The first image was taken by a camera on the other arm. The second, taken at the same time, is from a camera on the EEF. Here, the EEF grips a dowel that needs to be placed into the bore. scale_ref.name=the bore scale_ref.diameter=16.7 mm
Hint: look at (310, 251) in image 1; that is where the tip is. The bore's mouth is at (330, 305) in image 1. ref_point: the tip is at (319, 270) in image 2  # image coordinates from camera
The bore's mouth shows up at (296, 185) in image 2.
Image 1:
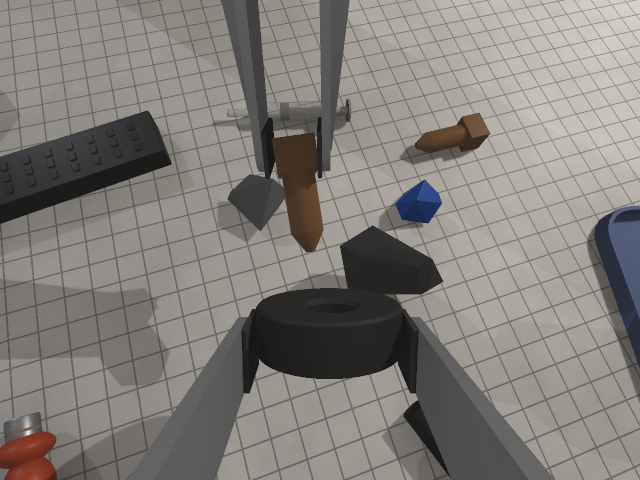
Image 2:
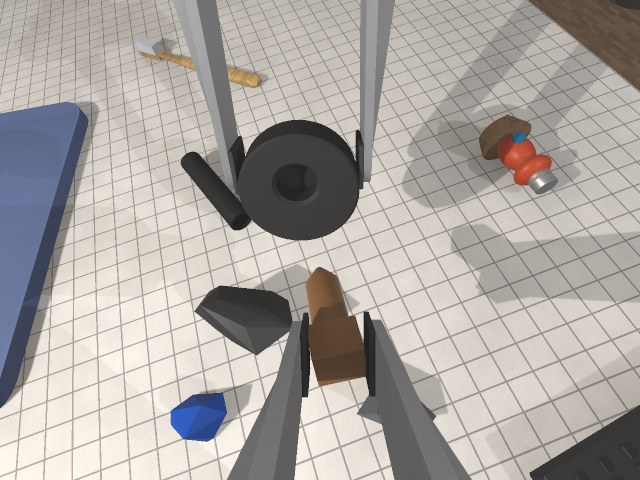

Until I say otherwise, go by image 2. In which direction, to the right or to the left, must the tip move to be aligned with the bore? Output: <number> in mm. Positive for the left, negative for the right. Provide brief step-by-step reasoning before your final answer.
Tip at (319, 270), bore at (296, 185)
Gap along the axis ≈ 14.5 mm
Pushed straight in, it lands at (319, 248)
Its miss has a component of 25.6 px to the right
Scale that way ≈ 2.34 px/mm
Offset = 25.6 / 2.34 = 10.9 mm
Final answer: +10.9
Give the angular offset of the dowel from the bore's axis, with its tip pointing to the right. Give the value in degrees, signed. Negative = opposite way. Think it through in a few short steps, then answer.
Tip at (319, 270)
30 mm back along its center line: (331, 327)
If it were straight, that would be at (319, 326)
The difference has a component of 12.6 px to the right
At about 2.77 px/mm, that's 12.6 / 2.77 = 4.5 mm
Its rear end leans asin(4.5 / 30) = 9° that way, so its tip points to the left
Final answer: -9
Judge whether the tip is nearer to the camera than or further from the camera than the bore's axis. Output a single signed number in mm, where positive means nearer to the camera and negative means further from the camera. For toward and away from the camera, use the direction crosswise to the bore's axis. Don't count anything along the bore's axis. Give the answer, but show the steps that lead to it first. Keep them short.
Image 2: tip at (319, 270), bore at (296, 185)
Image 1: tip at (310, 251), bore at (330, 305)
Let g be the gap along the axis, d the offset away from image 2's camera, and s the offset to the right in image 2
s ≈ 10.9 mm
In image 2 it looks 34.3 mm out along the axis: 0.49 g + 0.87 d - 0.06 s = 34.3
In image 1 it looks 22.2 mm out along the axis: 0.97 g + 0.25 d + 0.02 s = 22.2
Solving: g = 14.4 mm, d = 32.1 mm
Final answer: -32.1
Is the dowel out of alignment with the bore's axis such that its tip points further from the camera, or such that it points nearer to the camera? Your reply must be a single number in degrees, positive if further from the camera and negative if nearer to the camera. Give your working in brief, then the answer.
If it were straight, the dowel would be seen about 42° from end-on
It's seen about 44° from end-on
Its rear end leans 44 - 42 = 2° further from the camera, so its tip points nearer to the camera
Final answer: -2
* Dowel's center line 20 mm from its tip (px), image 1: (303, 204)
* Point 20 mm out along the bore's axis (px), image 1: (330, 245)
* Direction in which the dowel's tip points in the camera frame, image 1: [0.16, 0.99, 0.04]
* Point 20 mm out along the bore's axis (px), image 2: (293, 212)
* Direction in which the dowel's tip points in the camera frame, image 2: [-0.15, -0.62, 0.77]
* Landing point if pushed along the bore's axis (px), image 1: (310, 285)
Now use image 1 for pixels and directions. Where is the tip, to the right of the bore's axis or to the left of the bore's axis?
Left
